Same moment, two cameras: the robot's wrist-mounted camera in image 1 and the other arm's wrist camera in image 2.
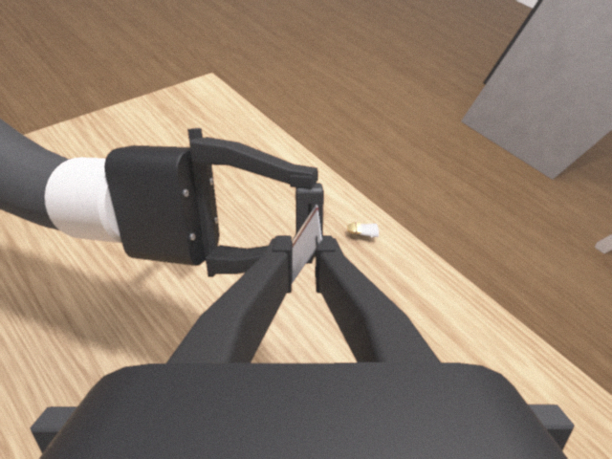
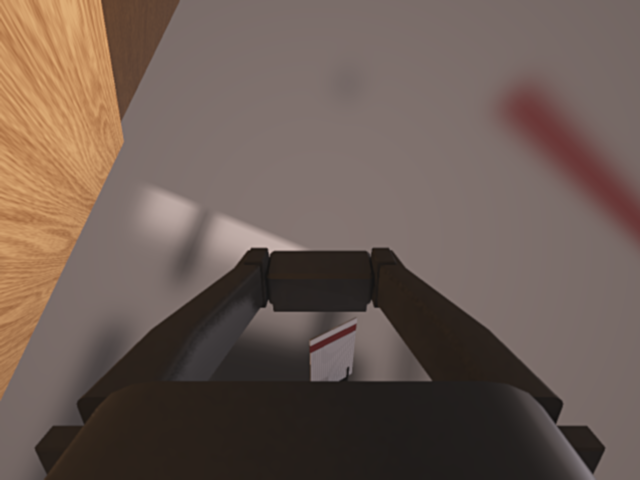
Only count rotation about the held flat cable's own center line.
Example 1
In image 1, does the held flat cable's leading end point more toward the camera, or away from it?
Away

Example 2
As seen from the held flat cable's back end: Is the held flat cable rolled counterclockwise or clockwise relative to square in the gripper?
Clockwise

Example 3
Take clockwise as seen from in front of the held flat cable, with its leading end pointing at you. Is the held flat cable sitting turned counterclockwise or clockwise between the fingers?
Counterclockwise

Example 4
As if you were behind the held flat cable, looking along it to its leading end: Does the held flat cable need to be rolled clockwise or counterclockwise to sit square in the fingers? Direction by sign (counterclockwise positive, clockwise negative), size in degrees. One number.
30.9

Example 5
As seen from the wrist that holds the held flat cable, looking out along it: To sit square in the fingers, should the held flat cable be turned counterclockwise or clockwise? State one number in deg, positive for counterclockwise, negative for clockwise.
30.9
